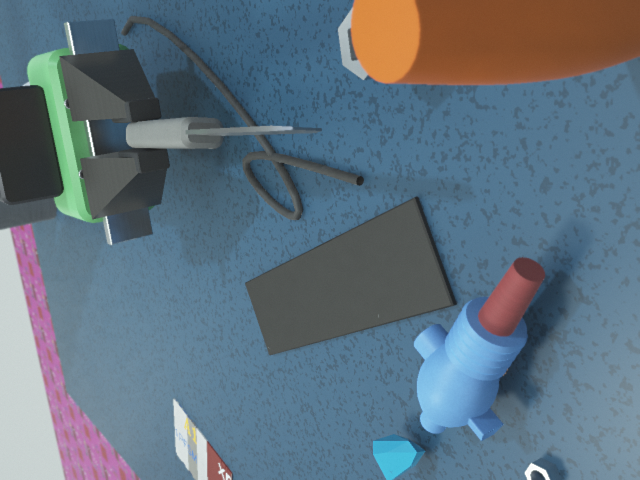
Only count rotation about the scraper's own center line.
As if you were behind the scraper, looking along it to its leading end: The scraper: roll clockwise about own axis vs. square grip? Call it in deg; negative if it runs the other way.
-11
